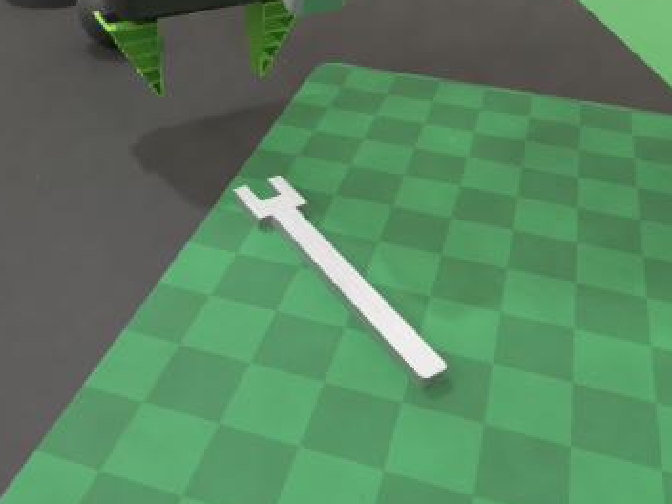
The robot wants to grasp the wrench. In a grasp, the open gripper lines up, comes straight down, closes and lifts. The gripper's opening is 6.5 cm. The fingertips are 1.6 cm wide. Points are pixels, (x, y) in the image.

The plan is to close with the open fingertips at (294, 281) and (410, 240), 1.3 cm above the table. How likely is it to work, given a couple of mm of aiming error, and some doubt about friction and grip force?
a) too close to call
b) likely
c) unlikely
c
